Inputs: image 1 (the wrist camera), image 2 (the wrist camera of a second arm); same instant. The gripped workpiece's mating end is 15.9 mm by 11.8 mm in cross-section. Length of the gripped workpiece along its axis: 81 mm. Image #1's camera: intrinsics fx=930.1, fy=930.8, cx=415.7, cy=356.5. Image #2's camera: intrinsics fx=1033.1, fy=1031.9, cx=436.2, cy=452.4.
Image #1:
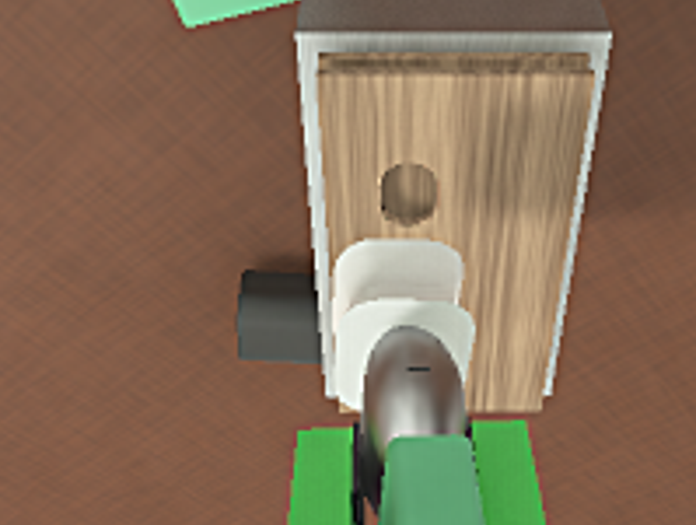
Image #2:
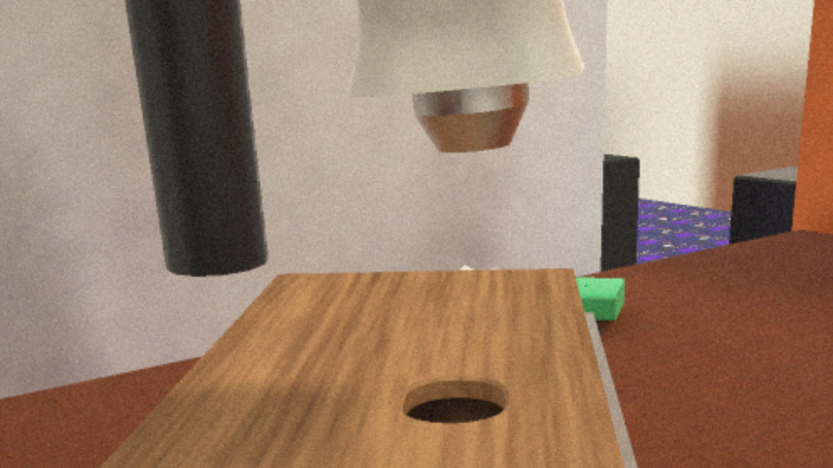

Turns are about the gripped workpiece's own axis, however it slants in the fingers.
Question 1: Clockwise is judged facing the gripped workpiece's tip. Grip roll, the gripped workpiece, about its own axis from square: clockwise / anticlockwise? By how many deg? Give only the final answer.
Anticlockwise, 7°

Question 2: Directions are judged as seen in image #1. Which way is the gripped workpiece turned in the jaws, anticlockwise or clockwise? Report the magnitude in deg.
Clockwise, 7°

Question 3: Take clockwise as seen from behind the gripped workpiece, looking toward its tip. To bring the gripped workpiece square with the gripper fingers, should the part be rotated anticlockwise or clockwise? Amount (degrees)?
Anticlockwise, 7°
